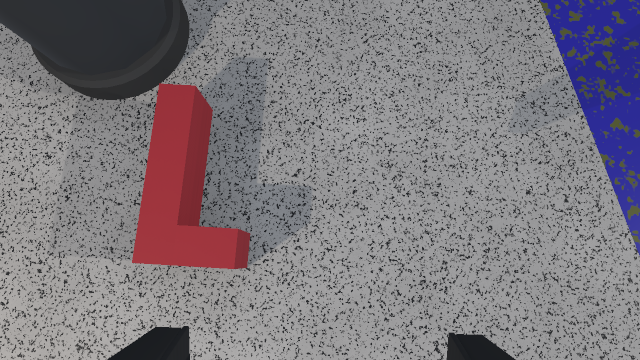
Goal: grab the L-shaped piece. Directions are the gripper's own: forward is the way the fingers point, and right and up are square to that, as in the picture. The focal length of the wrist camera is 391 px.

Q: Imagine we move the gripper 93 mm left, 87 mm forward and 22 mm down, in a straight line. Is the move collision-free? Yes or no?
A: Yes
